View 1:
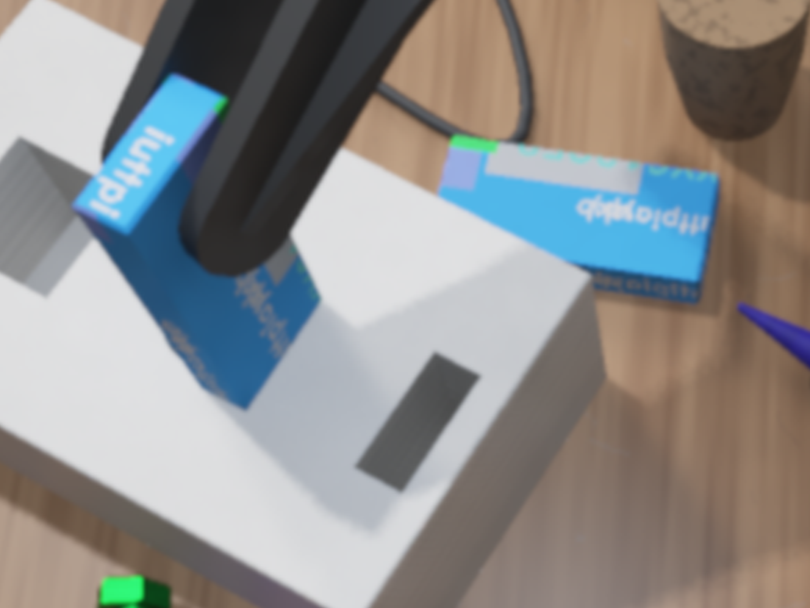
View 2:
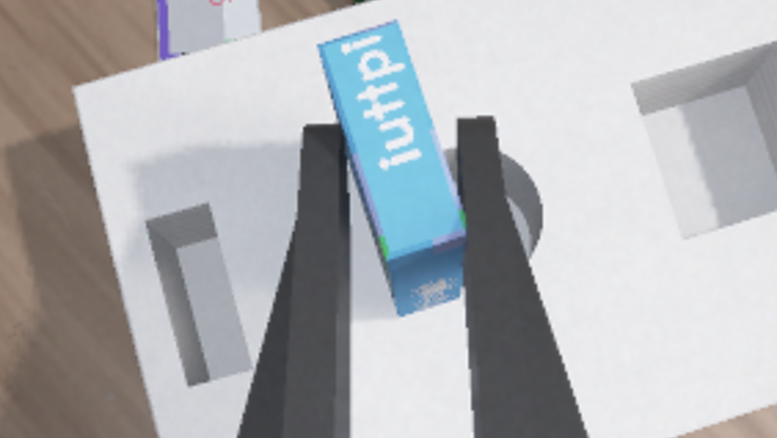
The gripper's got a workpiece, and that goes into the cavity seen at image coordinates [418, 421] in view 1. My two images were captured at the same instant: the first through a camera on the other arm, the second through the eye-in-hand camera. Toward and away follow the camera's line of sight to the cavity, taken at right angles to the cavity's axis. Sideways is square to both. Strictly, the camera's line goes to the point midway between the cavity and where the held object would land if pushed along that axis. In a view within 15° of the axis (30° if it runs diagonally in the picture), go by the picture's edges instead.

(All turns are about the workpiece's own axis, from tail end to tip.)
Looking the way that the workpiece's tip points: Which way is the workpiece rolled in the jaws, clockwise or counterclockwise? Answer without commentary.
Counterclockwise
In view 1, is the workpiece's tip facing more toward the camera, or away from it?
Away
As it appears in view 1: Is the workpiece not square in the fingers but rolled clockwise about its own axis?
No
